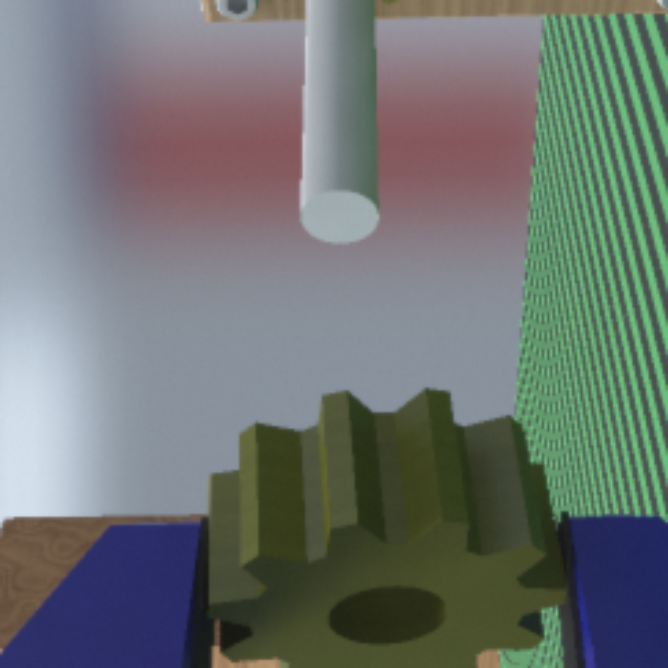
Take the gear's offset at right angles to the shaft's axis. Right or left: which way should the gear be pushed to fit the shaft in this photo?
It should be pushed to the left.

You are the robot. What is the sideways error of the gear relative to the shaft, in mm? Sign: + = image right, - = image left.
+3.5 mm

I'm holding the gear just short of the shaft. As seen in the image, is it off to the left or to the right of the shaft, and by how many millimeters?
To the right, 3.5 mm

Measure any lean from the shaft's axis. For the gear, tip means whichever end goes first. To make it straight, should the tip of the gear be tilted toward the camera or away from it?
The tip should be tilted 2° toward the camera.

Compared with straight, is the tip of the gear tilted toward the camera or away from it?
The tip is tilted 2° away from the camera.

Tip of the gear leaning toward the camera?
No

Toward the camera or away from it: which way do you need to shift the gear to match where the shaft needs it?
Away

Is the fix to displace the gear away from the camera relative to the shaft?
Yes

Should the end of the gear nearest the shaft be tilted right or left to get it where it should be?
right
